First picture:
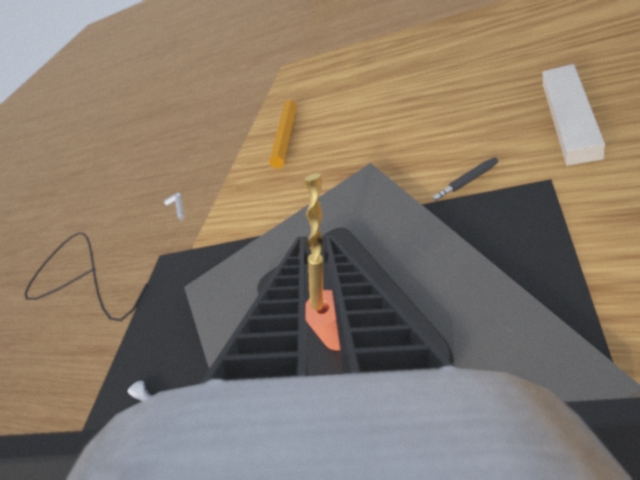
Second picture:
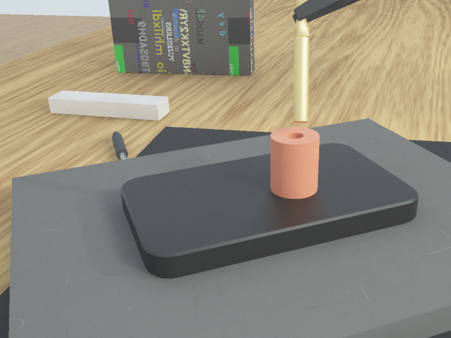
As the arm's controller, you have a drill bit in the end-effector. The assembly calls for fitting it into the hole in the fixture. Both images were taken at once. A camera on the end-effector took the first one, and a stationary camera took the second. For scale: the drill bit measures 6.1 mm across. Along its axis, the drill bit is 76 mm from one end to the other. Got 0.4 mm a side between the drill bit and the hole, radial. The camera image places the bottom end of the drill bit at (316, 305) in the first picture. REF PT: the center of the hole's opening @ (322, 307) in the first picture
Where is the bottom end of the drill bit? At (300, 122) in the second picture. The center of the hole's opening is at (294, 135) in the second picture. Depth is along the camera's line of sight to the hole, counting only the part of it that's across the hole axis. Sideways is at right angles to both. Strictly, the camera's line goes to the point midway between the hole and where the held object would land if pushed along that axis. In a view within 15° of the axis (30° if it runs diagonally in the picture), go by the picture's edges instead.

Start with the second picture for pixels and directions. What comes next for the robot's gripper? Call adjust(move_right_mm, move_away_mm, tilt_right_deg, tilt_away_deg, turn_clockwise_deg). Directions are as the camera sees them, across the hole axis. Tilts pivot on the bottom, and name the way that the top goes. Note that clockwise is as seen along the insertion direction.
adjust(-2.3, 0.7, 1, -21, 0)
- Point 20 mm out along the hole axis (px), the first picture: (306, 284)
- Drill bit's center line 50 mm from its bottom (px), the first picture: (314, 231)
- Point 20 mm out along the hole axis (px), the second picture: (295, 88)
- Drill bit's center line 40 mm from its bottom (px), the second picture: (301, 22)
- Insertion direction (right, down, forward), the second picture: [0.04, 0.91, 0.42]
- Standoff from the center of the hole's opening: 6 mm
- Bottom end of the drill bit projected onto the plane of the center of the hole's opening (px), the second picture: (300, 136)
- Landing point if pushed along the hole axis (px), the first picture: (321, 312)
